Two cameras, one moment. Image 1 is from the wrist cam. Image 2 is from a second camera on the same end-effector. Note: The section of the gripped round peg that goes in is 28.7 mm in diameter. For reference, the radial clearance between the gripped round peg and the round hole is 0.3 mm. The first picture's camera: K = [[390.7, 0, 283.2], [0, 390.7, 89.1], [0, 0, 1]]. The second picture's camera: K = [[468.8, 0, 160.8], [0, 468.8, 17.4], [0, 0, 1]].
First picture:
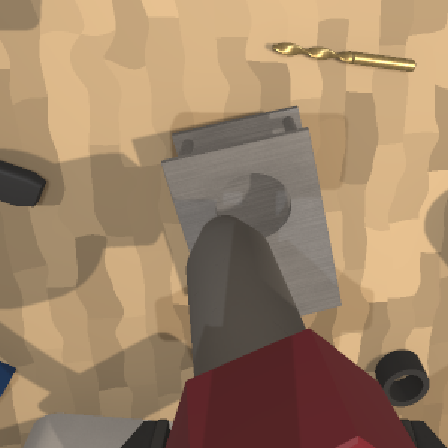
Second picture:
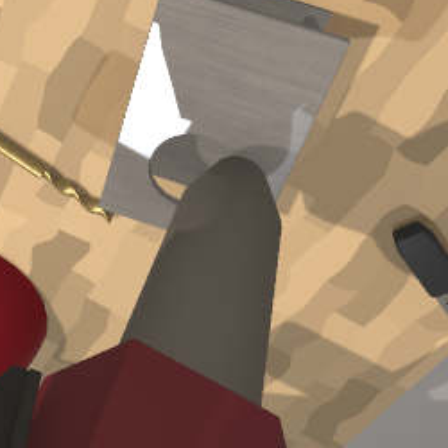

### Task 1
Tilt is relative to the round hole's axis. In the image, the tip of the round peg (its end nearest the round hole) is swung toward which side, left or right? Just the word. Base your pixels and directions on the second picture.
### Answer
right

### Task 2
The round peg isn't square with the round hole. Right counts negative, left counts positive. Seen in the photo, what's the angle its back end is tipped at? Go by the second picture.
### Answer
10.6°

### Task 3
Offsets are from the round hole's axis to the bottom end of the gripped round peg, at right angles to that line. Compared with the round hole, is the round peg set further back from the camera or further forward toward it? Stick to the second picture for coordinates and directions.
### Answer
Further forward

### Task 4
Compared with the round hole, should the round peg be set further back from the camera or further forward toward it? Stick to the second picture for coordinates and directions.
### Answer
Further back
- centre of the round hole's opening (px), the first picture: (253, 207)
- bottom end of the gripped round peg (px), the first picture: (223, 236)
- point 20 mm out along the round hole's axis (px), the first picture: (256, 240)
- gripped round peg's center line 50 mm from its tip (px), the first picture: (249, 341)
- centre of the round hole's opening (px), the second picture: (192, 172)
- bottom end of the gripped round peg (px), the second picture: (238, 180)
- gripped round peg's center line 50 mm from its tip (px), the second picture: (200, 324)
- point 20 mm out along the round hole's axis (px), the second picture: (188, 217)
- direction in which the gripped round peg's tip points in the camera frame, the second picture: [0.31, -0.31, 0.90]
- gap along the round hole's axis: 4.7 mm
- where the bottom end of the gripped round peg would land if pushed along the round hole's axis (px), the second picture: (238, 170)
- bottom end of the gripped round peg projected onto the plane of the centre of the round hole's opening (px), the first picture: (223, 228)

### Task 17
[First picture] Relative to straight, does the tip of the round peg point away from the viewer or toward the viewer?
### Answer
away

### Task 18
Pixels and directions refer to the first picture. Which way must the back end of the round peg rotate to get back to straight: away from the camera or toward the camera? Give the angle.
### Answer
Away from the camera, 4.8°
